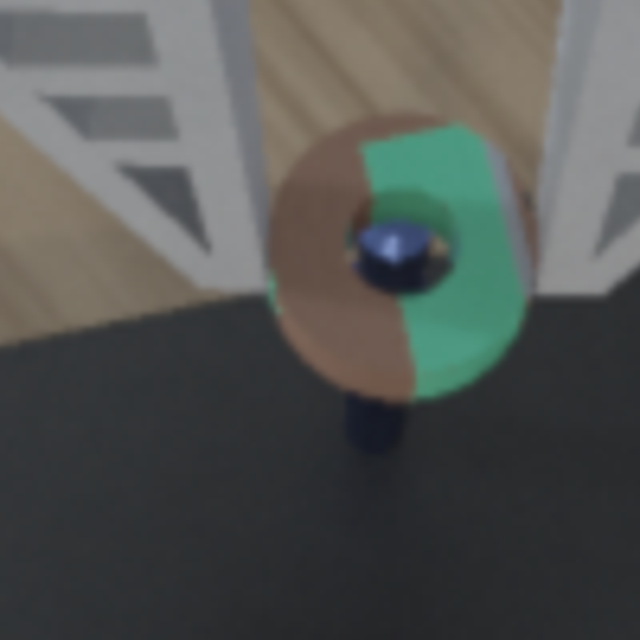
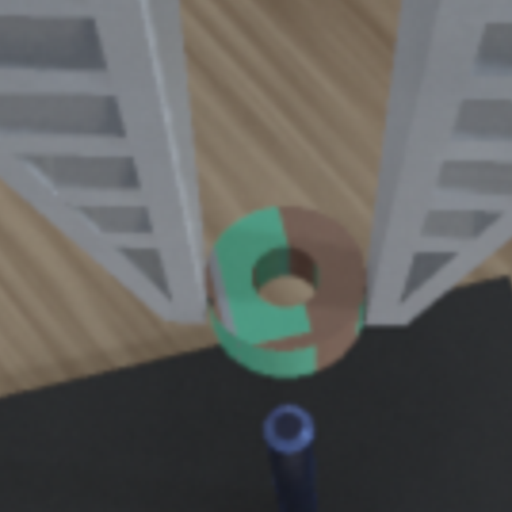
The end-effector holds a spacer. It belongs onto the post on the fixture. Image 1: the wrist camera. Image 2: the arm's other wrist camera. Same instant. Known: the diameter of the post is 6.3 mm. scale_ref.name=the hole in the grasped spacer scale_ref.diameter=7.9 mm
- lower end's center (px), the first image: x=399, y=273
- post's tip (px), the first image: x=395, y=215
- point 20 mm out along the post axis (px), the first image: x=407, y=102
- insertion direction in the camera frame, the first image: [-0.04, 0.29, 0.96]
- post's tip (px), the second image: x=288, y=426
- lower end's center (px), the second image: x=287, y=306
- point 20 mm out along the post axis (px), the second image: x=282, y=379
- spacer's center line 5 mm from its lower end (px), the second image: x=286, y=287
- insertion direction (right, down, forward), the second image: [0.04, 0.26, 0.96]
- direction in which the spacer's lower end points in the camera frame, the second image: [0.03, 0.35, 0.94]
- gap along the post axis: 15 mm
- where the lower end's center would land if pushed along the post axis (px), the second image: x=290, y=346
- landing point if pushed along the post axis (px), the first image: x=391, y=345

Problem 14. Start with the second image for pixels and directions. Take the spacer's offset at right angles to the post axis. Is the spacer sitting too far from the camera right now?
Yes

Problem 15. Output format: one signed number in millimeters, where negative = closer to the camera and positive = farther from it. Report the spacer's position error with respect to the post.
11

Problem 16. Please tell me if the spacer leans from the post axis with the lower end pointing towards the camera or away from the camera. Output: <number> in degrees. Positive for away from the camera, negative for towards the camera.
-5.5

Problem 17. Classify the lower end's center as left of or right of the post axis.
right

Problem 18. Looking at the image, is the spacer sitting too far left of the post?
No
